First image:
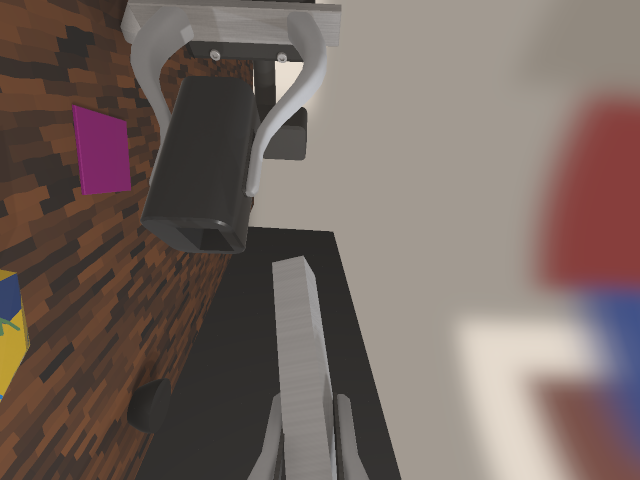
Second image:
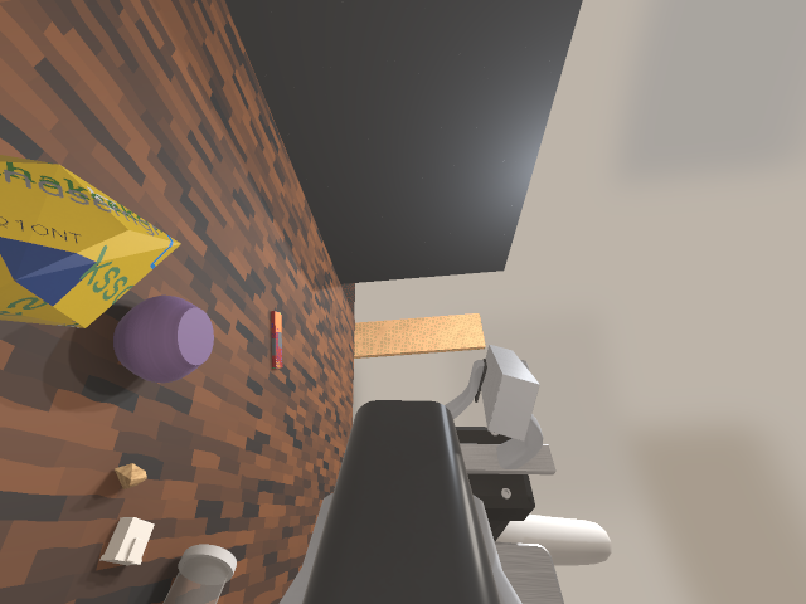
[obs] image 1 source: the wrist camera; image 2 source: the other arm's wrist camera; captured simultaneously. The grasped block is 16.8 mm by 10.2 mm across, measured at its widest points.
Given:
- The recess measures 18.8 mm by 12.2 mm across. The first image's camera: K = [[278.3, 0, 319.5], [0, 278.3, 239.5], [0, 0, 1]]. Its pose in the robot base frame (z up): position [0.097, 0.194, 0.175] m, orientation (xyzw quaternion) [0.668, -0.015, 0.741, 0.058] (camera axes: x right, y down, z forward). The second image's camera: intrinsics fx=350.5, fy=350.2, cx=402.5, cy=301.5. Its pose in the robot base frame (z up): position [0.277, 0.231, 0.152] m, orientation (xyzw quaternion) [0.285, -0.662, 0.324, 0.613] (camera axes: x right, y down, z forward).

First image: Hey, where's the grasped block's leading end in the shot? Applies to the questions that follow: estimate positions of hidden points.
[294, 269]
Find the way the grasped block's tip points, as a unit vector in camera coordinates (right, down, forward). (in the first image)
[-0.14, -0.85, 0.51]
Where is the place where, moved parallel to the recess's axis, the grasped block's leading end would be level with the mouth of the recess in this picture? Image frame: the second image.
[520, 419]
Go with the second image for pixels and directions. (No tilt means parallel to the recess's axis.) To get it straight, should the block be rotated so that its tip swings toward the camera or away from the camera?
Away from the camera
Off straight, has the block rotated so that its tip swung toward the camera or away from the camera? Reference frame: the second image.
Toward the camera
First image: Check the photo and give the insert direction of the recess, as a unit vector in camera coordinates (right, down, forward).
[0.03, -0.93, 0.38]
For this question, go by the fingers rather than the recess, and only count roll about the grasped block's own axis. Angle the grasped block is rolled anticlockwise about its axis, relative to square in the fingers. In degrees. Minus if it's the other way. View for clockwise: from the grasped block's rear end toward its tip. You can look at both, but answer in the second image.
13
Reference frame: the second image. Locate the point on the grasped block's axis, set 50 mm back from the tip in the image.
[497, 368]
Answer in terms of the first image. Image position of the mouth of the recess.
[207, 240]
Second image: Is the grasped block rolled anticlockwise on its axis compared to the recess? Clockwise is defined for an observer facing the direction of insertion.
Yes
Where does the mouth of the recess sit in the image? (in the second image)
[414, 445]
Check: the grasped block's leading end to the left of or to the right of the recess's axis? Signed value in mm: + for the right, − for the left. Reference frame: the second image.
28.8
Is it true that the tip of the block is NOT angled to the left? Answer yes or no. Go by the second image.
no
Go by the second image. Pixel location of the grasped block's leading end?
[513, 408]
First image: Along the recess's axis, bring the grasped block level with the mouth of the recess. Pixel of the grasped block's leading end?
[296, 251]
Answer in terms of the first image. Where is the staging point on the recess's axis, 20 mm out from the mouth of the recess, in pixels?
[195, 303]
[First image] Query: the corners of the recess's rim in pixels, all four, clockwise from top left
[175, 227], [217, 228], [234, 251], [199, 250]
